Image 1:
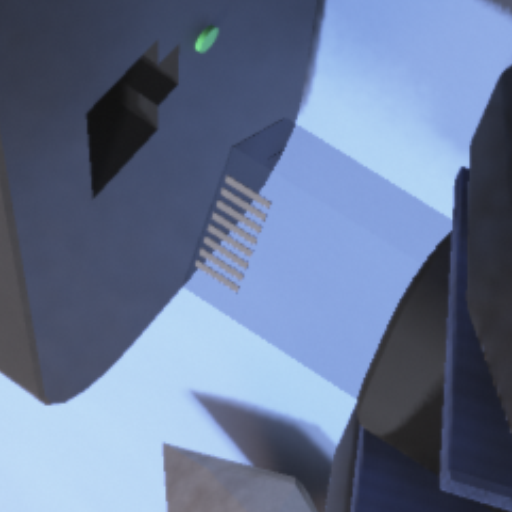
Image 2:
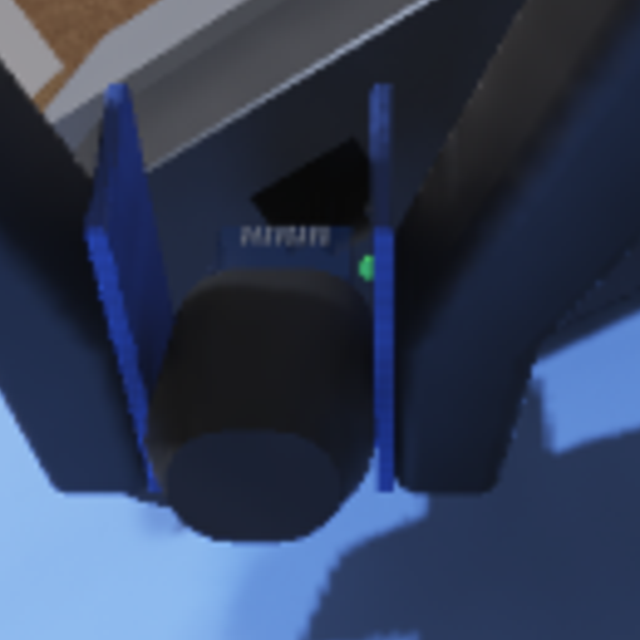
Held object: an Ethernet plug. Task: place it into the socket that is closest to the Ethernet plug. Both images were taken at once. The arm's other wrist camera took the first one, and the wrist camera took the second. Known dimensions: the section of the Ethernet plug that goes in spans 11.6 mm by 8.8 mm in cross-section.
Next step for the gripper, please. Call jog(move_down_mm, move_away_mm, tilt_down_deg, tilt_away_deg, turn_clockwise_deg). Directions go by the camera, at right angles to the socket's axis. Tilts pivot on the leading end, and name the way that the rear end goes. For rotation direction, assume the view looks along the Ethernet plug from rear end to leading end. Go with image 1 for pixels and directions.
jog(-0.2, -3.3, 3, 5, -32)
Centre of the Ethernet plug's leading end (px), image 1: (232, 200)
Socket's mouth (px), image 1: (124, 122)
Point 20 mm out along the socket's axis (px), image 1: (370, 294)
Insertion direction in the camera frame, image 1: [-0.82, -0.56, 0.10]
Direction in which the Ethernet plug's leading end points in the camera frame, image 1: [-0.84, -0.51, 0.19]
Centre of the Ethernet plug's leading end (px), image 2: (288, 260)
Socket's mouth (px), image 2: (321, 197)
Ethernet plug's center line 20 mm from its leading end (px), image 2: (272, 361)
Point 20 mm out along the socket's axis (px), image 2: (289, 296)
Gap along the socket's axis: 8 mm
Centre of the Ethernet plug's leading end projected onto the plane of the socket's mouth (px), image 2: (300, 222)
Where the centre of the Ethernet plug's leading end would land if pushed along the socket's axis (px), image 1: (135, 133)
